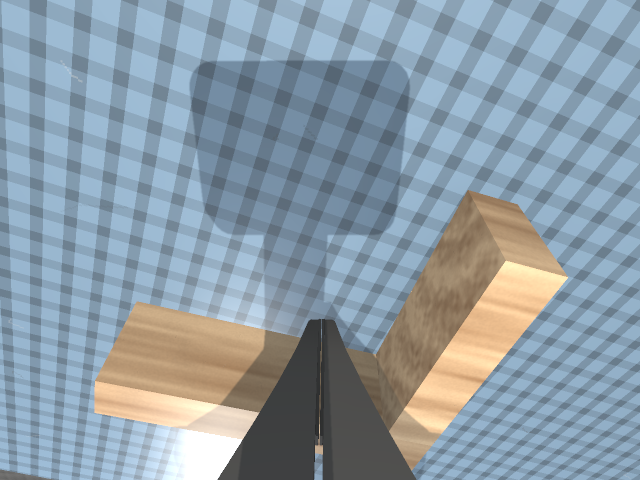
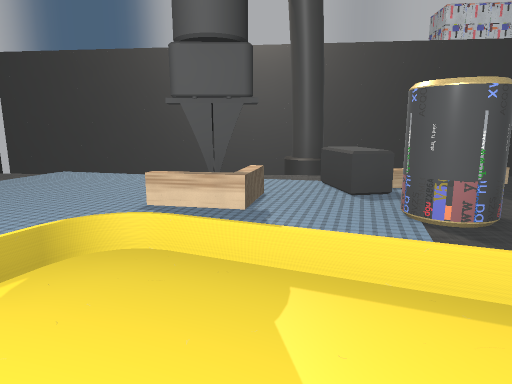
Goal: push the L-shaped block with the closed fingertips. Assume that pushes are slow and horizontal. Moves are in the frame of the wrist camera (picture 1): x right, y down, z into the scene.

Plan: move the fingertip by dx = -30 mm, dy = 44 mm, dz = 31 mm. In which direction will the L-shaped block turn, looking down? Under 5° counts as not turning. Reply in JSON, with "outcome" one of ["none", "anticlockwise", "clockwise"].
{"outcome": "anticlockwise"}
